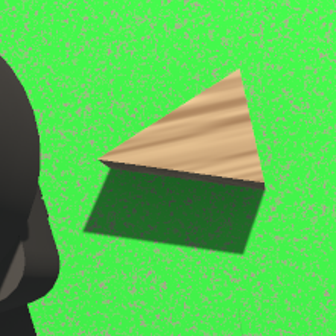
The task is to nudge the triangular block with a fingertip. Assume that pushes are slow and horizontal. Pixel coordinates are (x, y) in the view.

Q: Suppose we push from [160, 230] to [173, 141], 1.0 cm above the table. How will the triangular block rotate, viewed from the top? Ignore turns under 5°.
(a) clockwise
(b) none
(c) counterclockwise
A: a
